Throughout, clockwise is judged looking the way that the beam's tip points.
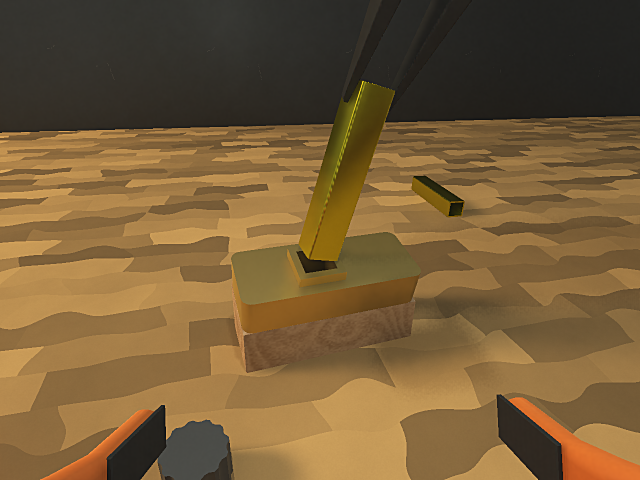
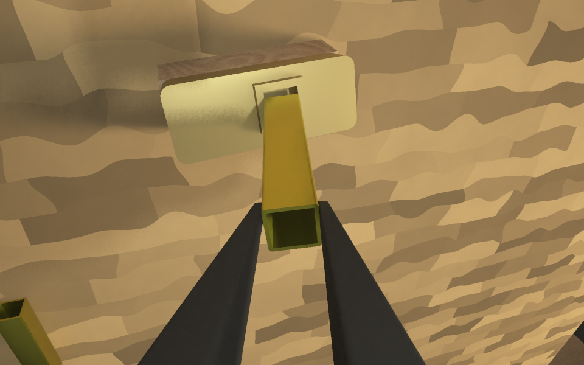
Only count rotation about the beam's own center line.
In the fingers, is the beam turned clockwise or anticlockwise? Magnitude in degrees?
anticlockwise, 4.3 degrees
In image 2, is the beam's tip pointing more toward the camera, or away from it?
away
